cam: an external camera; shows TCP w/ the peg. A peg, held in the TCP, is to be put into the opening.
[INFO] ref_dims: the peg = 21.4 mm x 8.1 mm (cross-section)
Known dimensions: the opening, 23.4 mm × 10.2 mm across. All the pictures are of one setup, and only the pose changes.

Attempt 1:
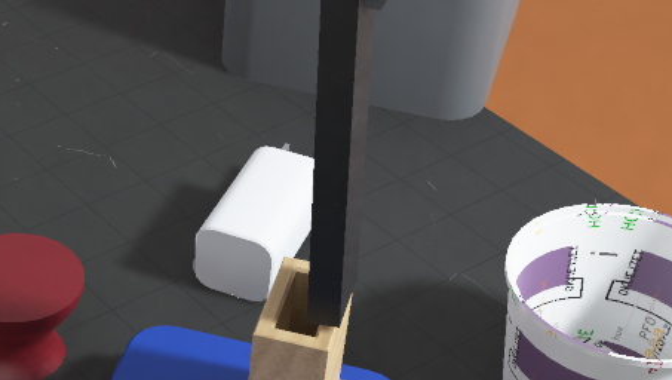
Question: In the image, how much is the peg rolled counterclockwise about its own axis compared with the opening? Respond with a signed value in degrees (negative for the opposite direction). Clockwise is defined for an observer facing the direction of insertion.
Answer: 0
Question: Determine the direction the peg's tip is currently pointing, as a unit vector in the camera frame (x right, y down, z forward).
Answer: [0.04, 0.78, 0.62]

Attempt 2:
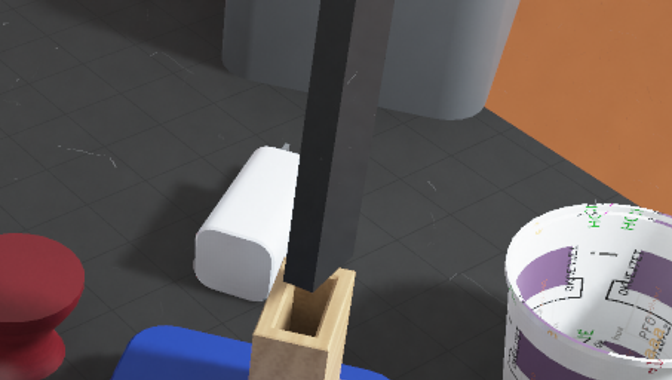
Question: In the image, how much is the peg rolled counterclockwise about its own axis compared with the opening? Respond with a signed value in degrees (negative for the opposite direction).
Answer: -16
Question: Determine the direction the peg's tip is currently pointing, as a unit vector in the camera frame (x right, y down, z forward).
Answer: [-0.05, 0.81, 0.58]

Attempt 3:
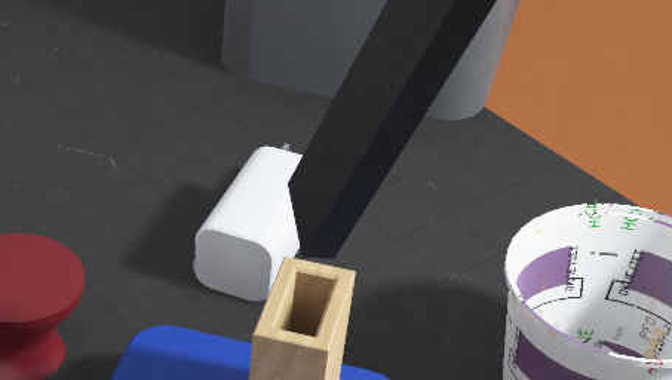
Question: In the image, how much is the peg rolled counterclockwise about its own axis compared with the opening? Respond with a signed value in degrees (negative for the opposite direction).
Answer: 27
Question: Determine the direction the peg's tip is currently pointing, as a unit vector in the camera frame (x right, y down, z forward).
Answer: [-0.24, 0.51, 0.83]

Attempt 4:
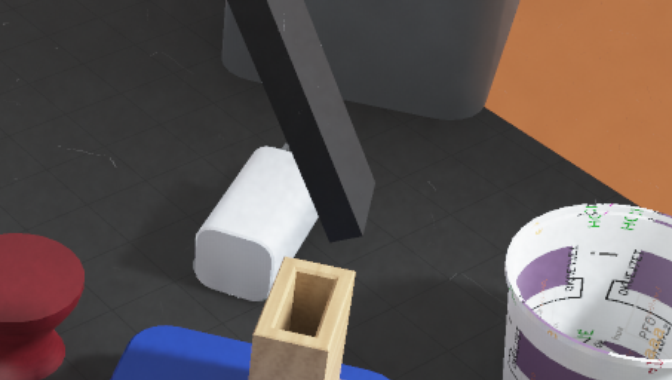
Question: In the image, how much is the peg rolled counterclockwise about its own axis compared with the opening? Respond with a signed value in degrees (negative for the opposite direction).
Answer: 4
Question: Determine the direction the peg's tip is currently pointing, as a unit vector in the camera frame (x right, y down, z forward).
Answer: [0.40, 0.74, 0.54]
